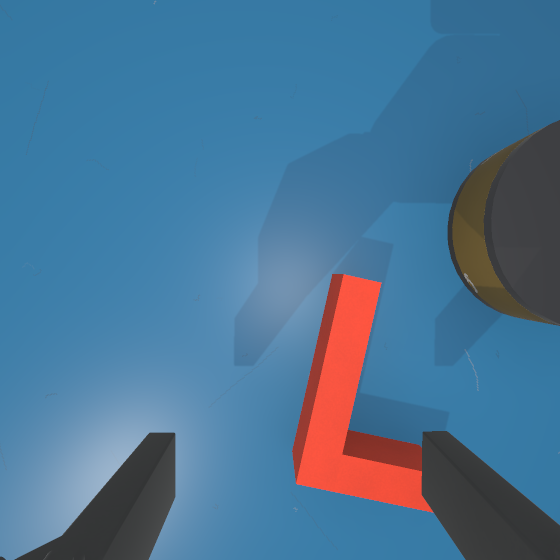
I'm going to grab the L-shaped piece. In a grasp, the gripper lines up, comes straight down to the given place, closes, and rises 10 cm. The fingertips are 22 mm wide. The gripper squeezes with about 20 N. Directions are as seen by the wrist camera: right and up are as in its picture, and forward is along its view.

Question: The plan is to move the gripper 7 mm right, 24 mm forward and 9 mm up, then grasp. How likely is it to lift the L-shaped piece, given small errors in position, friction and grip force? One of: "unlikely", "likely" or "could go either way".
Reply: could go either way

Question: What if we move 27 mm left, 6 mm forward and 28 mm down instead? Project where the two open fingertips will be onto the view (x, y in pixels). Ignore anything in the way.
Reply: [105, 536] and [341, 533]

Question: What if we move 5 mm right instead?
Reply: [191, 465] and [437, 463]

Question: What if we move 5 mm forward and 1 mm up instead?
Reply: [178, 454] and [415, 452]

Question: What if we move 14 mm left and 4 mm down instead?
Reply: [135, 478] and [382, 476]

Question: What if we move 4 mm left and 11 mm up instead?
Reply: [162, 433] and [409, 432]

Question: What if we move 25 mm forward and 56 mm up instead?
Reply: [193, 296] and [398, 297]

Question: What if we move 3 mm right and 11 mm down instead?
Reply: [183, 498] and [429, 495]
